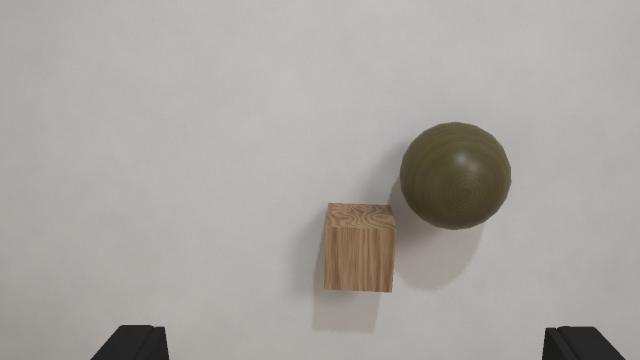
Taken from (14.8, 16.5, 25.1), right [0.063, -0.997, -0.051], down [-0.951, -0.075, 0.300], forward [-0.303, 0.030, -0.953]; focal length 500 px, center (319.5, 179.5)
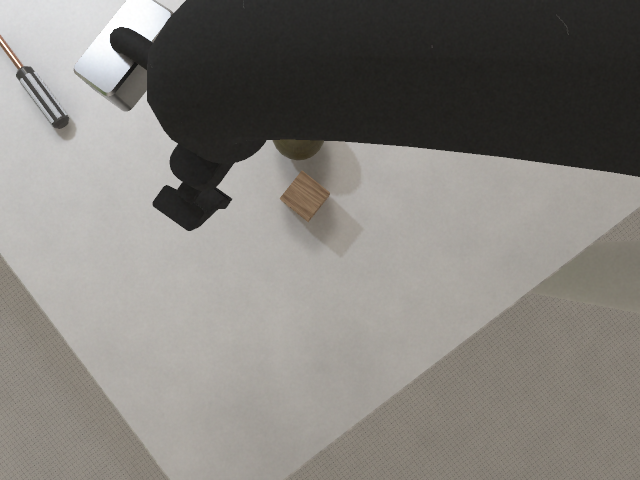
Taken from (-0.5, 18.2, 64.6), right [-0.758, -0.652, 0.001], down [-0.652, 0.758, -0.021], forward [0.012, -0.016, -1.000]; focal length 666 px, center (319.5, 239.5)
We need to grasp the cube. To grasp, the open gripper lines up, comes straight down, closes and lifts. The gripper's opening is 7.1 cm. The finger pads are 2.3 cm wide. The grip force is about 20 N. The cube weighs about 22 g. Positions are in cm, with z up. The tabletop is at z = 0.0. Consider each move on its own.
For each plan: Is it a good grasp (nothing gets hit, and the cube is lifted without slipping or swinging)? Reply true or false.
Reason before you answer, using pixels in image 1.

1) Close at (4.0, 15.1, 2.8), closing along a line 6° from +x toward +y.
Open fingertips: (354, 187) and (358, 319)
Their height above the table: 2.8 cm
Way in: clear.
The fingers overlap it by 0.6 cm from their tips.
Width at the pads: 3.4 cm
Once gripped, the pads press on it head-on.
Weight: about 22 g
Center of mass: (358, 245), 0.1 cm horizontally from the middle of where it's gripped
The pads can hold that.
Answer: true

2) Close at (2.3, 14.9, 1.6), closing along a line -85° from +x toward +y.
Open fingertips: (289, 275) and (426, 275)
Their height above the table: 1.6 cm
Way in: clear.
The fingers overlap it by 1.7 cm from their tips.
Width at the pads: 3.3 cm
Once gripped, the pads press on it head-on.
Weight: about 22 g
Center of mass: (358, 245), 1.4 cm horizontally from the middle of where it's gripped
The pads can hold that.
Answer: true
